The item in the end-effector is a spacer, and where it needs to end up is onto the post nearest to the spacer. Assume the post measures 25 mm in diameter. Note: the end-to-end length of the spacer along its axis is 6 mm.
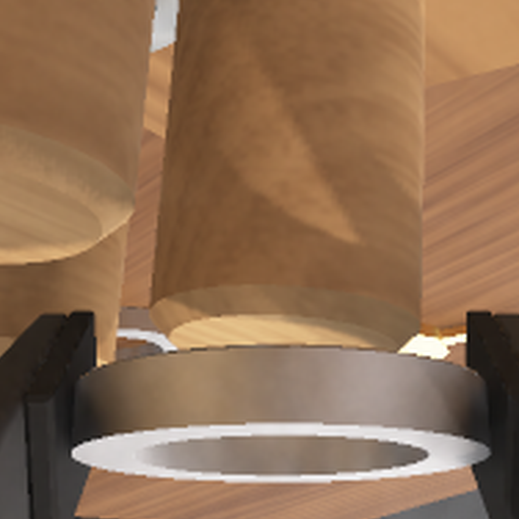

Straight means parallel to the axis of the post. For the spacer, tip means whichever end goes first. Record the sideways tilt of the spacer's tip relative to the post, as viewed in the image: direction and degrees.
Left, 3.1°
